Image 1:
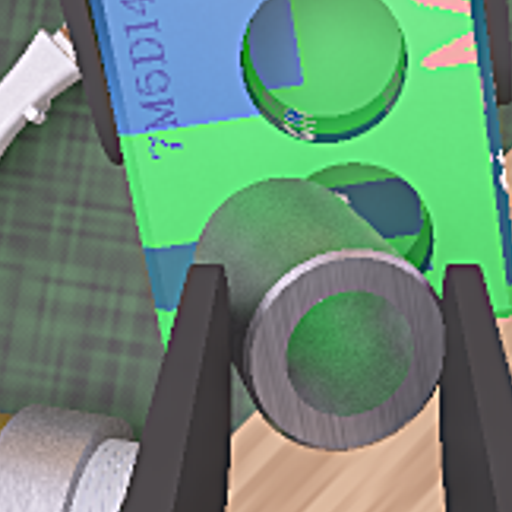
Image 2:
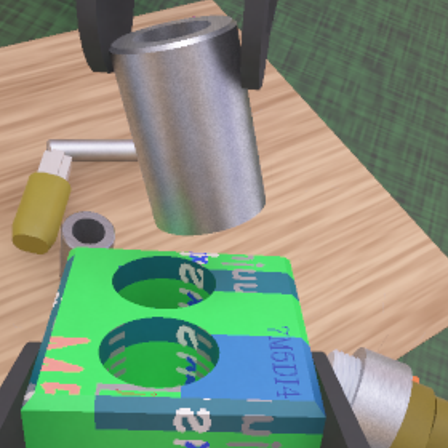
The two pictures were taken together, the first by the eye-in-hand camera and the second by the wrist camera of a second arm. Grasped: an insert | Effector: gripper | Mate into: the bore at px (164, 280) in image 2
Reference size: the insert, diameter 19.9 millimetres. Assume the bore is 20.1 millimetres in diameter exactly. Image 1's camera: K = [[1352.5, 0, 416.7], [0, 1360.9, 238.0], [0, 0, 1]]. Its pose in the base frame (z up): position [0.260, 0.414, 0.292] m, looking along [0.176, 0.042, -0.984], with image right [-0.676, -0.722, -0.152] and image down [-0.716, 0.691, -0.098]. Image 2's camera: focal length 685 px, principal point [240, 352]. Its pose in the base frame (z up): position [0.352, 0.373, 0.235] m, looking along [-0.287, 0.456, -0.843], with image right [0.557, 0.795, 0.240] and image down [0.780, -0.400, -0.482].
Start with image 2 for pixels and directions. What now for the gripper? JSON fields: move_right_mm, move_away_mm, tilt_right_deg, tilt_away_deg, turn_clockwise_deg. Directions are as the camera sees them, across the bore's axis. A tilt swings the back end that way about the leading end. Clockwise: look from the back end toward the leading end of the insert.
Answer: {"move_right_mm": -7.9, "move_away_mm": 3.8, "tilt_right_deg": 15, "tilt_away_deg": -2, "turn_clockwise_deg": 0}
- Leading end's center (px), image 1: [281, 263]
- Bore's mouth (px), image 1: [354, 240]
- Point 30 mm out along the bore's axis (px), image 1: [357, 325]
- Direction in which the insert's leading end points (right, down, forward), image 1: [-0.31, -0.27, 0.91]
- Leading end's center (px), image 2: [210, 209]
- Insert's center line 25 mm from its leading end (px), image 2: [177, 60]
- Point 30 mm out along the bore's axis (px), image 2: [167, 126]
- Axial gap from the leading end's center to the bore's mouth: 17.1 mm
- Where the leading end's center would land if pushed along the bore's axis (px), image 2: [205, 292]
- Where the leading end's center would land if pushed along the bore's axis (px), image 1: [286, 221]
